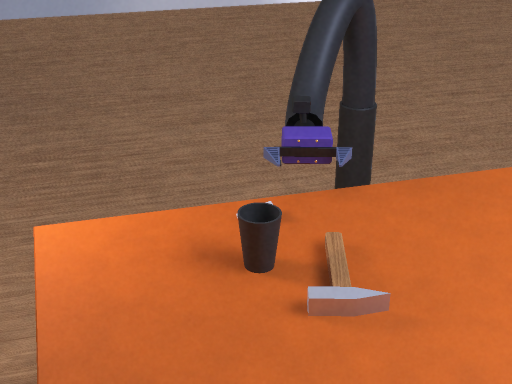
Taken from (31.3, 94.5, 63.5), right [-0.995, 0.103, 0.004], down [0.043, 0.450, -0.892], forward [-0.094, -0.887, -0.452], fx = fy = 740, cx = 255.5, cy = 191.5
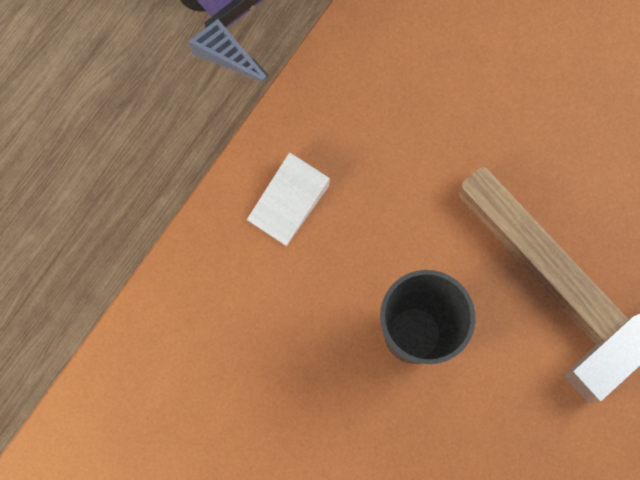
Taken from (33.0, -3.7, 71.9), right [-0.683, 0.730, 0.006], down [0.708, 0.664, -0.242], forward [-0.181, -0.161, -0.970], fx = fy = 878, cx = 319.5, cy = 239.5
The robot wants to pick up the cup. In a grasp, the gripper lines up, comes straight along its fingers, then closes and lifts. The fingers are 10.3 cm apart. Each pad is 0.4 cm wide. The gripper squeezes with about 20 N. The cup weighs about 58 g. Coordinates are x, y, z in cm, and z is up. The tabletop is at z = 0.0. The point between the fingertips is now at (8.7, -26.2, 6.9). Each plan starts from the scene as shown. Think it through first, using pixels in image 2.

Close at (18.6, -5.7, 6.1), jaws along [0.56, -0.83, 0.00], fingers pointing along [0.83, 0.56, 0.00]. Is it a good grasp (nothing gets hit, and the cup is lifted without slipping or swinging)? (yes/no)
Open fingertips: (358, 288) and (493, 308)
Their height above the table: 6.1 cm
Way in: clear.
The fingers overlap it by 1.1 cm from their tips.
They meet a corner or a slope.
That's too steep for friction to hold.
Answer: no

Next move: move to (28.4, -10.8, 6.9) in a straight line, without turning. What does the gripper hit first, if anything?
Path of the gripper's tip: (317, 37) to (287, 346)
Height above the table: 6.9 cm to 6.9 cm
Nothing is in the way.
Answer: Nothing
